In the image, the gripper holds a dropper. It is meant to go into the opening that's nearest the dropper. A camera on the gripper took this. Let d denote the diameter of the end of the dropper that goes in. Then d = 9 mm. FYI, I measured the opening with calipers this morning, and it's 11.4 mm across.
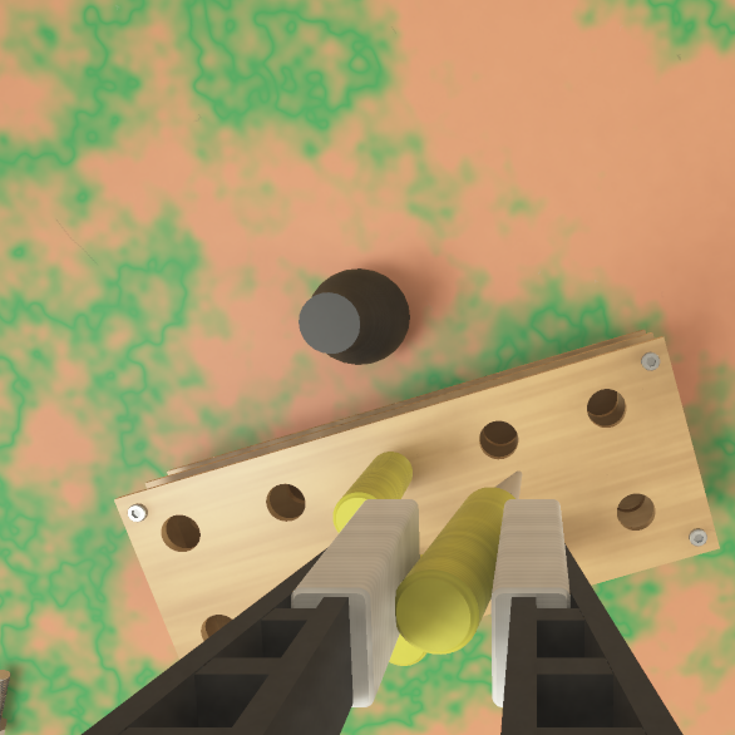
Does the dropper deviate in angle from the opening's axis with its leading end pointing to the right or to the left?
Right

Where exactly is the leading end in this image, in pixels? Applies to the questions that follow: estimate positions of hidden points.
(518, 474)

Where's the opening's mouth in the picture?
(498, 440)

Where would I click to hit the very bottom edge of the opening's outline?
(498, 459)

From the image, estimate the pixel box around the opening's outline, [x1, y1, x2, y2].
[479, 420, 518, 459]

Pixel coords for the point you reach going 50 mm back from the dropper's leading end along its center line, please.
(470, 554)

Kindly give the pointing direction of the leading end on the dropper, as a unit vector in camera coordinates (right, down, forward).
[0.14, -0.16, 0.98]

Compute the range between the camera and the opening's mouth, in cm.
20.3 cm

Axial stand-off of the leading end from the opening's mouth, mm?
Hard to tell from nearly end-on: about 25 to 46 mm. A side view would help.

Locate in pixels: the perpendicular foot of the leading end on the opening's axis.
(493, 474)

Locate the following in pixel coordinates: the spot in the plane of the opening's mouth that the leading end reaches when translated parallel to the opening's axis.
(519, 440)
